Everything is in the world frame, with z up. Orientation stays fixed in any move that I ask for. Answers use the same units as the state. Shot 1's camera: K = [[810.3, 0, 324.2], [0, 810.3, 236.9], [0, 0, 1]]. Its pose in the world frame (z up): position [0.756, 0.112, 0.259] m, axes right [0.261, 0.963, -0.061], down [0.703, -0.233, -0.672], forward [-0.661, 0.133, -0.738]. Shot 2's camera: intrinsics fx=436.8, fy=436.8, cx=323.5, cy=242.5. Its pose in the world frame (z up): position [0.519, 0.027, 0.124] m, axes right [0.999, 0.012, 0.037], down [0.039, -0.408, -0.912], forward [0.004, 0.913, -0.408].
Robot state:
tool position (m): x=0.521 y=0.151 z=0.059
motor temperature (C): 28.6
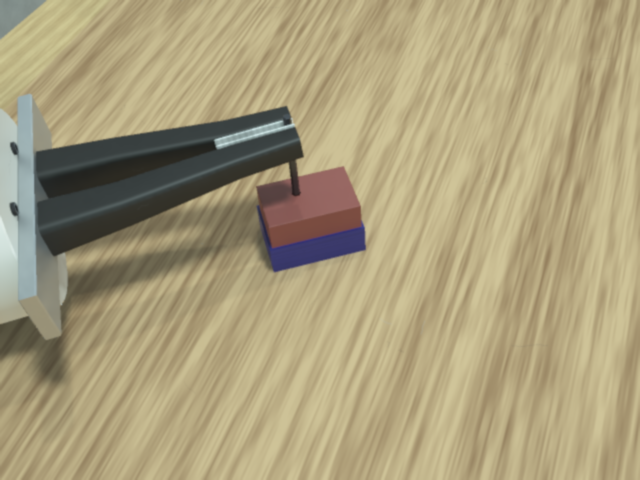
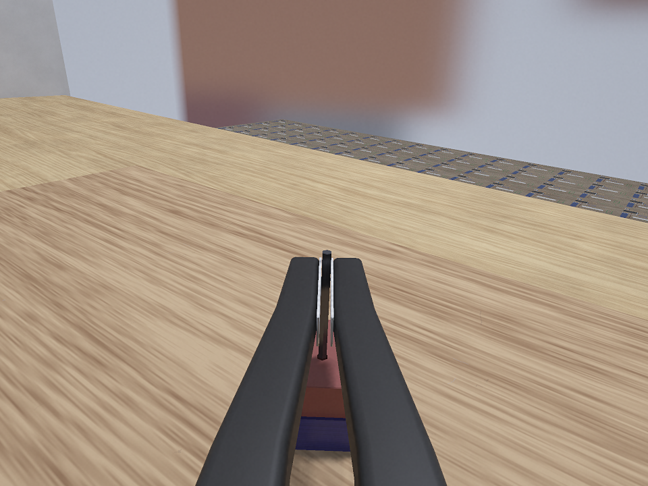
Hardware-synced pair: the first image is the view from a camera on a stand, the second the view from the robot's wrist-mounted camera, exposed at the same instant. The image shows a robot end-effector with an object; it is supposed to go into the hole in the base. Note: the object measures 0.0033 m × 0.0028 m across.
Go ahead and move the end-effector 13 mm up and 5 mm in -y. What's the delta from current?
x=0.000 y=-0.005 z=0.013
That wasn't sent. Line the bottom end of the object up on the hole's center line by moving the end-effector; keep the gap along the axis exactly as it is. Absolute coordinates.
x=0.521 y=0.151 z=0.059
